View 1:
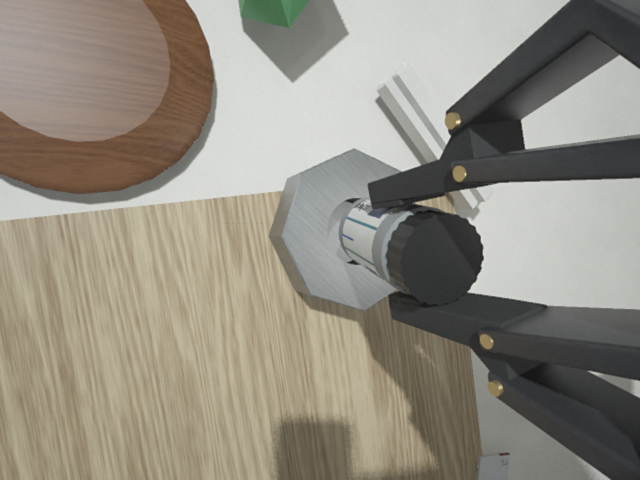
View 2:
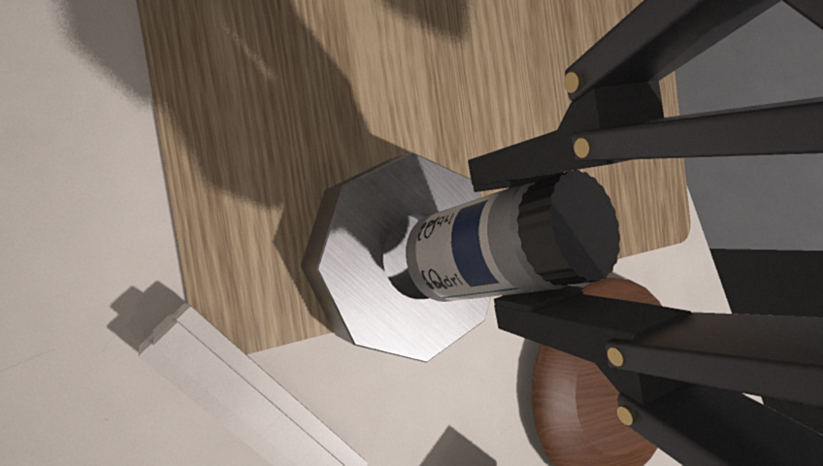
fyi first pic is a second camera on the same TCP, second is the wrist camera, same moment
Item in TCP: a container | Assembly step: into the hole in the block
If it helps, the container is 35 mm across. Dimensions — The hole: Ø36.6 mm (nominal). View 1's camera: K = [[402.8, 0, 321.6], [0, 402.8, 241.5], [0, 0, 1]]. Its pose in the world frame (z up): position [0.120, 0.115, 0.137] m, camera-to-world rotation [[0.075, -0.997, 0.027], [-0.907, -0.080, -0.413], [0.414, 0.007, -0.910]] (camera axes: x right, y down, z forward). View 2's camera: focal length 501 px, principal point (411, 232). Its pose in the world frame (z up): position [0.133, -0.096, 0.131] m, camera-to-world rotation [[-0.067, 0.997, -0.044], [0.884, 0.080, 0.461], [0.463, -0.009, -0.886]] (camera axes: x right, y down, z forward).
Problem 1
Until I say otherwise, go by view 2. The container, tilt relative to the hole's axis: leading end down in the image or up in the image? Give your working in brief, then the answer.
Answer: Leading end at (438, 258)
50 mm back along its center line: (536, 236)
If it were straight, that would be at (520, 264)
The difference has a component of 29.3 px up in the image
At about 3.15 px/mm, that's 29.3 / 3.15 = 9.3 mm
Its rear end leans asin(9.3 / 50) = 11° that way, so its leading end points down in the image
Answer: down

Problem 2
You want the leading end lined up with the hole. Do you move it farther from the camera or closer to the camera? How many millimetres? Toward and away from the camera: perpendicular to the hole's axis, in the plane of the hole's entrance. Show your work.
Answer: View 2: leading end at (438, 258), hole at (422, 256)
View 1: leading end at (369, 230), hole at (357, 231)
Let g be the gap along the axis, d the offset away from view 2's camera, and s the offset downward in view 2
s ≈ 0.3 mm
In view 2 it looks 6.4 mm out along the axis: 0.48 g + 0.88 d = 6.4
In view 1 it looks 6.3 mm out along the axis: 0.49 g - 0.86 d + 0.11 s = 6.3
Solving: g = 13.1 mm, d = 0.2 mm
Answer: 0.2 mm closer

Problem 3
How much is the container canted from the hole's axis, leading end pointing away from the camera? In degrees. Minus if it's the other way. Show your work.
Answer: Leading end at (438, 258)
50 mm back along its center line: (536, 236)
If it were straight, that would be at (520, 264)
The difference has a component of 17.1 px farther from the camera
At about 2.46 px/mm, that's 17.1 / 2.46 = 7.0 mm
Its rear end leans asin(7.0 / 50) = 8° that way, so its leading end points closer to the camera
Answer: -8

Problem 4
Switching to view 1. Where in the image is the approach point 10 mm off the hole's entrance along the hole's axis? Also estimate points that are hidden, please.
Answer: (367, 231)

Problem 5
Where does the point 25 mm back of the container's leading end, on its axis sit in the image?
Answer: (390, 238)

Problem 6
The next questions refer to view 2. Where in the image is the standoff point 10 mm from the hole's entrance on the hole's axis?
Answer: (434, 257)

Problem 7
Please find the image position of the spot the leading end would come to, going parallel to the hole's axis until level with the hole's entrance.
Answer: (422, 257)

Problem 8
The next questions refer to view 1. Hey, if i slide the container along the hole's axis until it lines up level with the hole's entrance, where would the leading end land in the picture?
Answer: (357, 230)

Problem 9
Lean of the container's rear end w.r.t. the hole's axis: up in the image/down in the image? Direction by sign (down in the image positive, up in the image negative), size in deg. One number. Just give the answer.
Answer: 10

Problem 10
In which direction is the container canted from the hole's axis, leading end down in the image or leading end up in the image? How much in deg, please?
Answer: 10° up
